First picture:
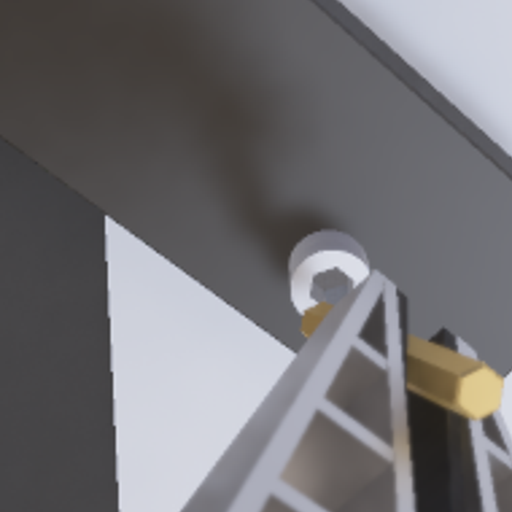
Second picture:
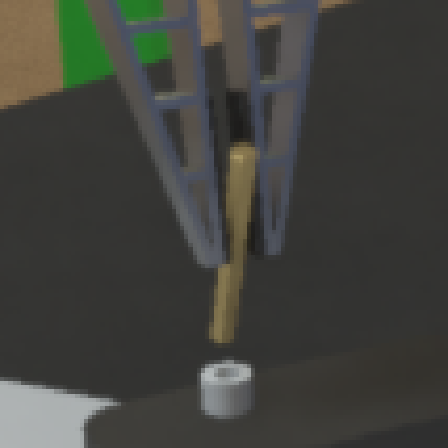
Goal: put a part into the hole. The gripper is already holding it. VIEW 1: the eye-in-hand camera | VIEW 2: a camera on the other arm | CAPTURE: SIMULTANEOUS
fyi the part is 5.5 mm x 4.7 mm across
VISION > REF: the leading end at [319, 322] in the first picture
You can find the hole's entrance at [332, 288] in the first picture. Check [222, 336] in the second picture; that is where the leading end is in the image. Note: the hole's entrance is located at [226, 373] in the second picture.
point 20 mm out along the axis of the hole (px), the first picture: [343, 354]
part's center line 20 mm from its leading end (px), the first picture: [373, 346]
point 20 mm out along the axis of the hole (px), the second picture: [221, 285]
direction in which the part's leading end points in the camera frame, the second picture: [-0.10, 0.68, 0.73]
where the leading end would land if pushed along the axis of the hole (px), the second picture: [224, 368]
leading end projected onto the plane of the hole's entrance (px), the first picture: [316, 299]
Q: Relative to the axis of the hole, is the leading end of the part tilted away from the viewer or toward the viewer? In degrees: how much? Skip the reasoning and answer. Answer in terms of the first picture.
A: 14° away
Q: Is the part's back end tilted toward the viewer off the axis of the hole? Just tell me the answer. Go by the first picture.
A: yes
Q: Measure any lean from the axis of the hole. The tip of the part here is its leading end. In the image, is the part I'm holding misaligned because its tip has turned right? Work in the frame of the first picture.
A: No
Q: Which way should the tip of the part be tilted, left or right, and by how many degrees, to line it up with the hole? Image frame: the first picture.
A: Right, 17 degrees
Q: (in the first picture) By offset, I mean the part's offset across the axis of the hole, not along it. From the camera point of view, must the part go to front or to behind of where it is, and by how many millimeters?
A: To front, 1 mm
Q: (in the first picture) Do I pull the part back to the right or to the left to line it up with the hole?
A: right
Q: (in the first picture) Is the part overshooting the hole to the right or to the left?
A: left
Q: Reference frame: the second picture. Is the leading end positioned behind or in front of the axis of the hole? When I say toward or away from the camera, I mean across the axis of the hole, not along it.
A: behind
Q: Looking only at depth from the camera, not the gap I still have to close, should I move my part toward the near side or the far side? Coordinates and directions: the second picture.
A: Toward the near side.
